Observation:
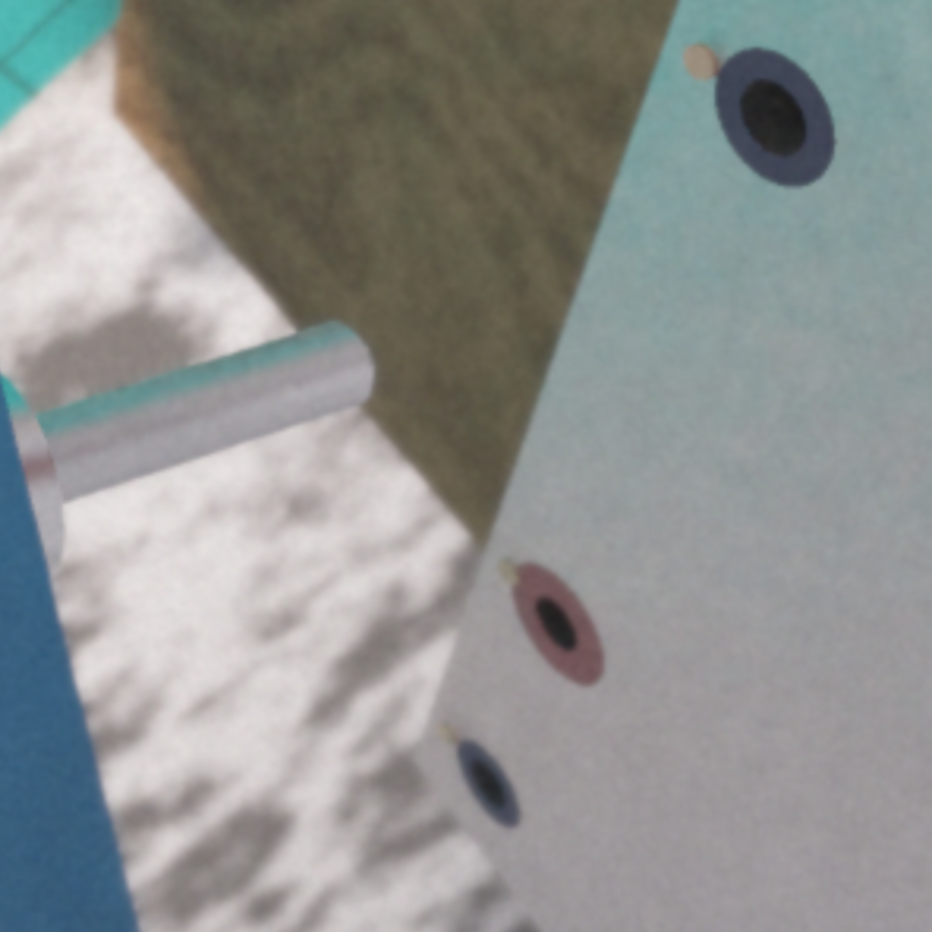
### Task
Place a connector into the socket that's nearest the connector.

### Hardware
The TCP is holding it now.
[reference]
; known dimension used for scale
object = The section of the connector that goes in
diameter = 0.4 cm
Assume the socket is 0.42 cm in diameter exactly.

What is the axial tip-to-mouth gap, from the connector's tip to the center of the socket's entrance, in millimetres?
28.0 mm
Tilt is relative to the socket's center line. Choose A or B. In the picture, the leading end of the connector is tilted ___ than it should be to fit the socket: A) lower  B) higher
A
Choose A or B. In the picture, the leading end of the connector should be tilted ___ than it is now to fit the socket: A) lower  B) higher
B
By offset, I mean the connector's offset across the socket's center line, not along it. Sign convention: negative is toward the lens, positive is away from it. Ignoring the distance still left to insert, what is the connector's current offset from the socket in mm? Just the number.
-1.2
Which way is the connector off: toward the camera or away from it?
Toward the camera, 1.2 mm.
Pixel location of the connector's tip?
x=354, y=360
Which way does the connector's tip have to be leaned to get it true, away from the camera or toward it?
Toward
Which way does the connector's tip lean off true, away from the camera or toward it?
Away
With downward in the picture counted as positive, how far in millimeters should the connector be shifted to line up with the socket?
-2.2 mm
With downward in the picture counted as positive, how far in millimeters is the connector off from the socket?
+2.2 mm
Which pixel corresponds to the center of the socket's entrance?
x=773, y=117
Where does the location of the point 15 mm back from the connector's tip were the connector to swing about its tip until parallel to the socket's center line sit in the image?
x=70, y=491
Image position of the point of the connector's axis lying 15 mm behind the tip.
x=70, y=452
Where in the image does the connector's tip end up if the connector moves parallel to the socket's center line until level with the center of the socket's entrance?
x=810, y=148
